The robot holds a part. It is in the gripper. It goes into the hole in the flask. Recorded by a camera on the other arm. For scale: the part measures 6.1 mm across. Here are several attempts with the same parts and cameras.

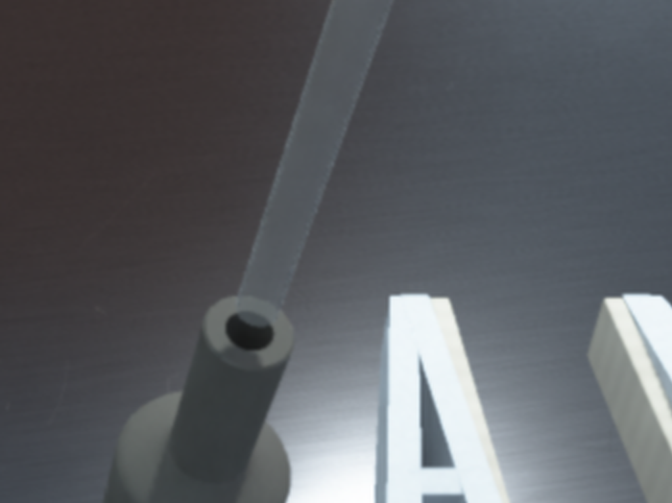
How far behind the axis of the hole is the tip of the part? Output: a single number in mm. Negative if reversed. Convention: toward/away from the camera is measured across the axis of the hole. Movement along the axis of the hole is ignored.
0.0
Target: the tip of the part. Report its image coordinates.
(257, 308)
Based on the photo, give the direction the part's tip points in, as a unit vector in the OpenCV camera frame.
[-0.14, 0.62, 0.77]

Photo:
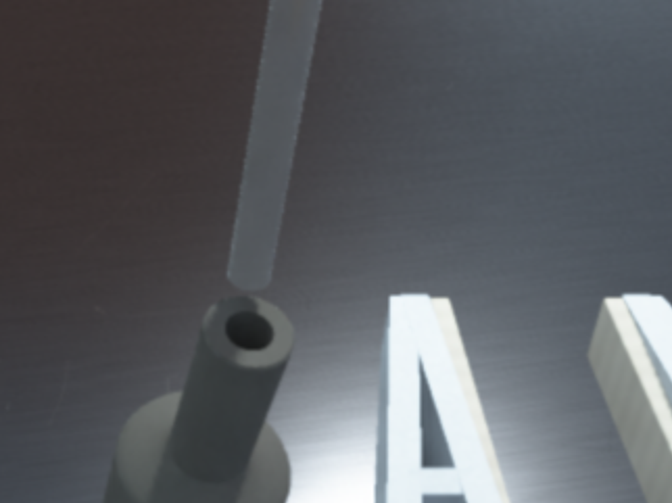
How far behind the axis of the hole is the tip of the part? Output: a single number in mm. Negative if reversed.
6.9
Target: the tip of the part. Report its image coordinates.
(248, 277)
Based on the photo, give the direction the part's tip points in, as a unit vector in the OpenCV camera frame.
[-0.08, 0.76, 0.65]

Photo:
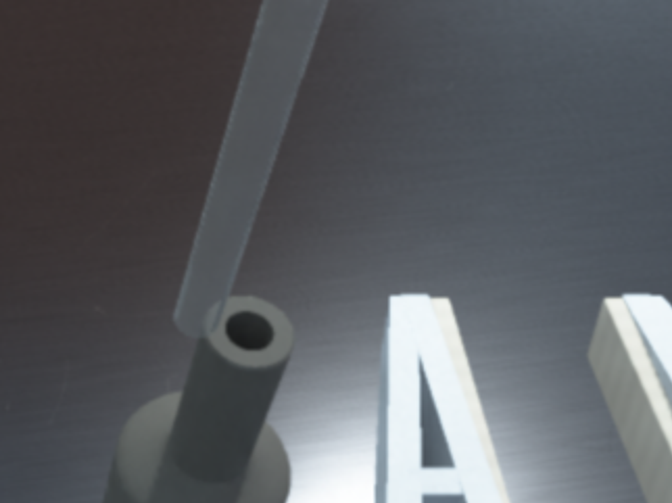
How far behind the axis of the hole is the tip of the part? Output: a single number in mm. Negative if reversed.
-6.8
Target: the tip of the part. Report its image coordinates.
(196, 319)
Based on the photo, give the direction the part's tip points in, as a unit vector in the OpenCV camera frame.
[-0.13, 0.57, 0.81]

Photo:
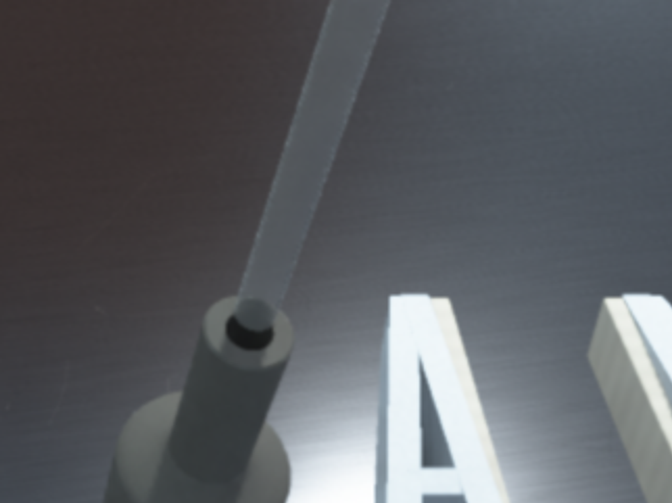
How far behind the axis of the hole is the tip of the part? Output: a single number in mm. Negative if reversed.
3.2
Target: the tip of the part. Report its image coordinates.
(254, 313)
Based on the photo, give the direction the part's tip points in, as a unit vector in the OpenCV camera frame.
[-0.13, 0.62, 0.77]
